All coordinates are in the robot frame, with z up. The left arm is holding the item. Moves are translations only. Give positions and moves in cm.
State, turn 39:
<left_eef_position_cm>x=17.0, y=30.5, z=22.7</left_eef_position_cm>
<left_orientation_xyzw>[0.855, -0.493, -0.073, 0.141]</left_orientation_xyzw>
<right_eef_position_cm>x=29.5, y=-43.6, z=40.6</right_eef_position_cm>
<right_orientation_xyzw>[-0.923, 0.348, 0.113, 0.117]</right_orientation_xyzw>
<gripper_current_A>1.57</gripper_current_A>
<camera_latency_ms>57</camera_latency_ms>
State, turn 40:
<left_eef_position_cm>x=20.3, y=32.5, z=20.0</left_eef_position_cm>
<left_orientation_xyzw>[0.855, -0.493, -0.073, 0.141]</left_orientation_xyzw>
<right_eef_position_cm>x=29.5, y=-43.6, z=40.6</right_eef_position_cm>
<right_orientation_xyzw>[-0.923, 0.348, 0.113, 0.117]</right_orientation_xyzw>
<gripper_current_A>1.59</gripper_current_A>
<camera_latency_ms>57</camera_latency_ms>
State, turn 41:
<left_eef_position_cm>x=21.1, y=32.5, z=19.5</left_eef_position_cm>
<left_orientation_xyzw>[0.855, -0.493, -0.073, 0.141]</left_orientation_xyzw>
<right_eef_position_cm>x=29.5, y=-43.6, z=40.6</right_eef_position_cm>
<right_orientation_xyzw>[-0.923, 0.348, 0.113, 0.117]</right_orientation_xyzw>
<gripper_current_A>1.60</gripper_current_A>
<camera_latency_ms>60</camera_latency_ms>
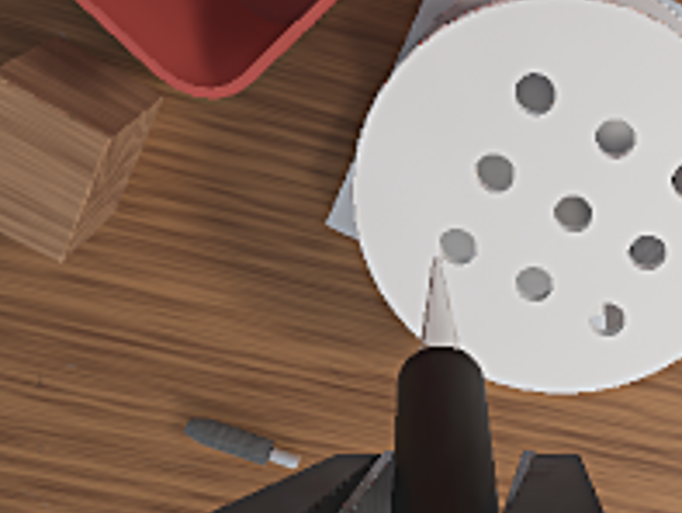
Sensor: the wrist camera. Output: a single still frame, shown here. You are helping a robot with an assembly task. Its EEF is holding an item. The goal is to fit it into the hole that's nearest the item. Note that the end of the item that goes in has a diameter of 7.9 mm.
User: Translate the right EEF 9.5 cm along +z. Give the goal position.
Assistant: x=29.5, y=-43.6, z=50.1
